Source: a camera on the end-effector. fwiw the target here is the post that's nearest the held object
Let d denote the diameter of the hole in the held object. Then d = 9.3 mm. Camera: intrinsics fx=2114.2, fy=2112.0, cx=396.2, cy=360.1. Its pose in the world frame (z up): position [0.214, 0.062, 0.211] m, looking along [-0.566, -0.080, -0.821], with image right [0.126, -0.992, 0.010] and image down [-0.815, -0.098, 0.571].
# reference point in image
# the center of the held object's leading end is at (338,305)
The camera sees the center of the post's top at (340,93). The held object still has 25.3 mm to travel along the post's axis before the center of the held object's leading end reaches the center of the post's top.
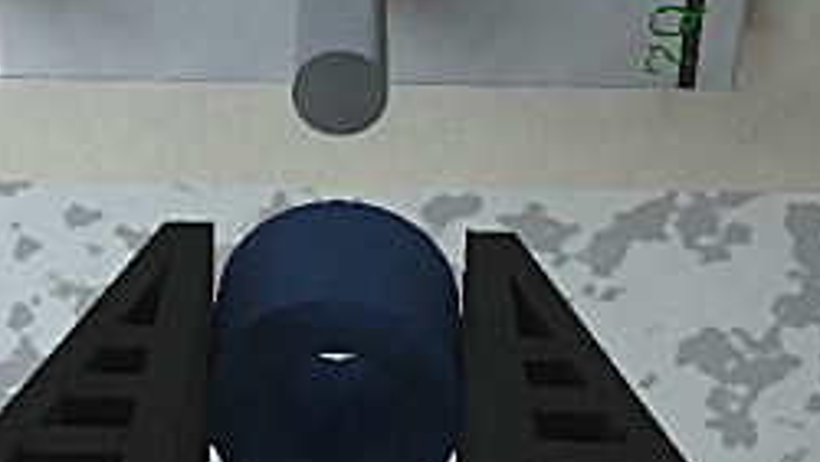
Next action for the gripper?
Tilt the held object's tail end 2° away from the camera, pivoting on its leading end. Shift the held object 4.2 mm towards the camera. Then guide it straight on.
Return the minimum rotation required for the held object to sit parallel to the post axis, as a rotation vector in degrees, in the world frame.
[0, -2, 0]
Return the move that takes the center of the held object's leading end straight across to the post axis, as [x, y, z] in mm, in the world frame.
[4.2, 0.6, 0.0]
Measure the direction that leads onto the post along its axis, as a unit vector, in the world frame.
[0.00, 0.00, -1.00]
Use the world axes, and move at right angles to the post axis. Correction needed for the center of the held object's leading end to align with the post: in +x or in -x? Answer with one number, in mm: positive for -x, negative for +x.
-4.2
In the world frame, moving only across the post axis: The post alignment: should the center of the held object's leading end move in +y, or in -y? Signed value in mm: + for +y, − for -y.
+0.6
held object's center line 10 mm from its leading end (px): (335,379)
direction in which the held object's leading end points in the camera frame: [-0.01, -0.54, 0.84]
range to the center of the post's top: 17.6 cm
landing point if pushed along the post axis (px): (342,138)
